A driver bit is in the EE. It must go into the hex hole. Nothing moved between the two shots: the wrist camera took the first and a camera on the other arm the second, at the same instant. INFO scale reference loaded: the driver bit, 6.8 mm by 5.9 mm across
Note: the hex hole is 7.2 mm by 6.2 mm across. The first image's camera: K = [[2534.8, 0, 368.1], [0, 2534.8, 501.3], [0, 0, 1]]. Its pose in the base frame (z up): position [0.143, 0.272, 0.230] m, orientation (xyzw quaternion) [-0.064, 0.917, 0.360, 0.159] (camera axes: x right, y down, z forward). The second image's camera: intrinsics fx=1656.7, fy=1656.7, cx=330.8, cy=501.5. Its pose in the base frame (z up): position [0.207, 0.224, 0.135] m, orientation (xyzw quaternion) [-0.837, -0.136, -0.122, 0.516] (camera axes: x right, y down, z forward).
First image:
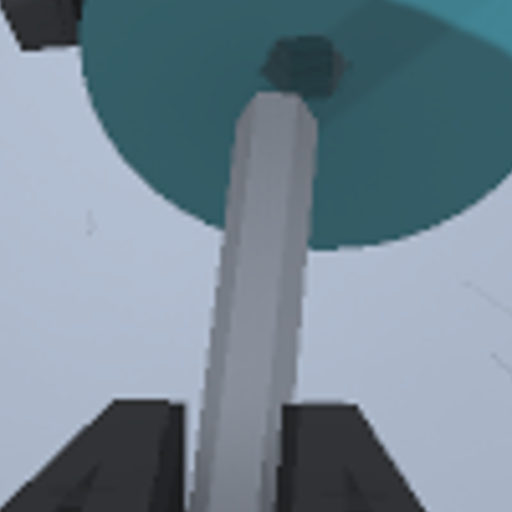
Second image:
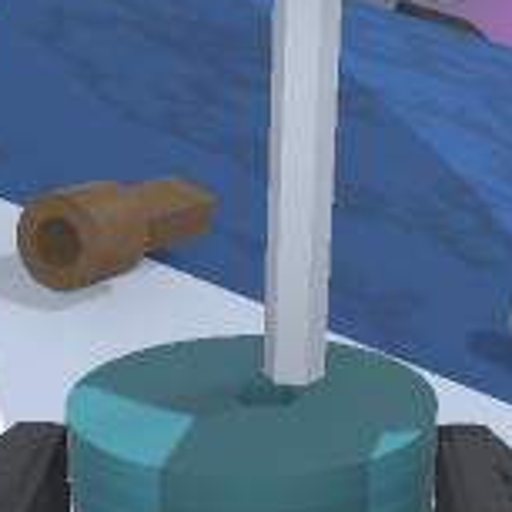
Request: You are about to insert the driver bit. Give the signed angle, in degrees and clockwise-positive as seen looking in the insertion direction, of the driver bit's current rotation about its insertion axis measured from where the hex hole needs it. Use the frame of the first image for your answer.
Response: +8°
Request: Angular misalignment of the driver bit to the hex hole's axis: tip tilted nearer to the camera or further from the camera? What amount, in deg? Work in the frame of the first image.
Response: 0 deg
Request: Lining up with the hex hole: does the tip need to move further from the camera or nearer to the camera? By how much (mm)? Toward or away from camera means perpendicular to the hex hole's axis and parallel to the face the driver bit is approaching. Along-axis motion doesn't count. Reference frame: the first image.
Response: nearer, 4.8 mm
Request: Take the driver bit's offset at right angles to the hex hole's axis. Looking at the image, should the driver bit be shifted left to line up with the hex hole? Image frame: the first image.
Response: No
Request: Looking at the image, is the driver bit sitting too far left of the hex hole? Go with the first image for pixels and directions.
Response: Yes
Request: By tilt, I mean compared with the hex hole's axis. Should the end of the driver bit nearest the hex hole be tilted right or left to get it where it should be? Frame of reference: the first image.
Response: left
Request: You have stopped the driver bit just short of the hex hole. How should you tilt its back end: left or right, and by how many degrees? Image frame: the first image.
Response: Right, 2°
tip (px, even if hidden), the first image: [277, 119]
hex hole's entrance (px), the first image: [305, 71]
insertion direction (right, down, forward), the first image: [0.00, -0.68, 0.73]
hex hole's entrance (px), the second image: [267, 394]
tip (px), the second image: [293, 377]
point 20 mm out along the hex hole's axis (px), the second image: [265, 214]
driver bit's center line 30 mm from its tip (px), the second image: [303, 105]
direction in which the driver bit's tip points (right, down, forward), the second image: [-0.04, 0.90, 0.43]
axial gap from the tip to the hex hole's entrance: 0.3 mm
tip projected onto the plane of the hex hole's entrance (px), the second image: [293, 379]
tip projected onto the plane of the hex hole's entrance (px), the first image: [278, 118]
